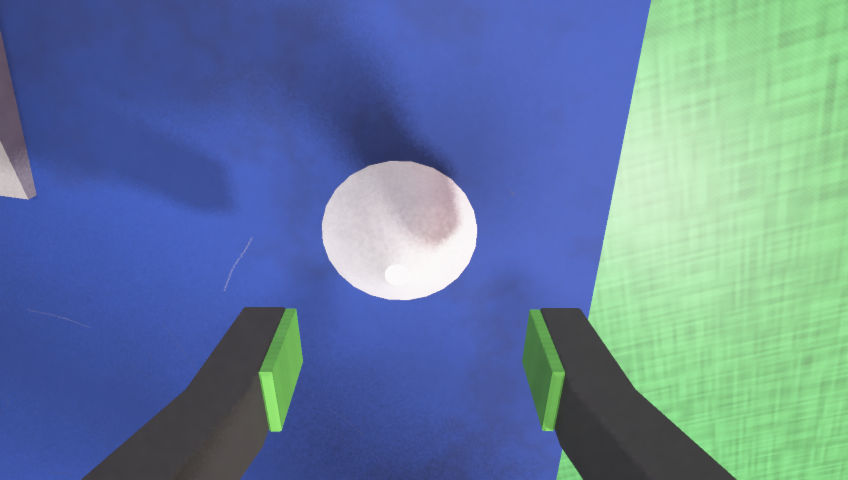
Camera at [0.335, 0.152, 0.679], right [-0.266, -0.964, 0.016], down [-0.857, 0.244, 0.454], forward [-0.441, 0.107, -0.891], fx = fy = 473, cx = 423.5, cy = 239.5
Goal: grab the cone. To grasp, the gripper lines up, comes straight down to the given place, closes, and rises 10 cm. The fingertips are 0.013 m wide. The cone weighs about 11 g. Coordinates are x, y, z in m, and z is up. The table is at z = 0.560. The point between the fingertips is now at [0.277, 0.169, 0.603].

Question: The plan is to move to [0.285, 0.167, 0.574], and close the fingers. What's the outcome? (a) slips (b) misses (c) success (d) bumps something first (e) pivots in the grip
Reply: a

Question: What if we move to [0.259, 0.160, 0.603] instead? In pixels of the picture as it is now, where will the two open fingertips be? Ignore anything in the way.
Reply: [372, 390] and [581, 390]

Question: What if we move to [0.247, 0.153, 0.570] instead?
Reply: [418, 330] and [574, 330]

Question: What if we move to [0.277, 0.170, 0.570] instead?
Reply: [321, 256] and [492, 257]
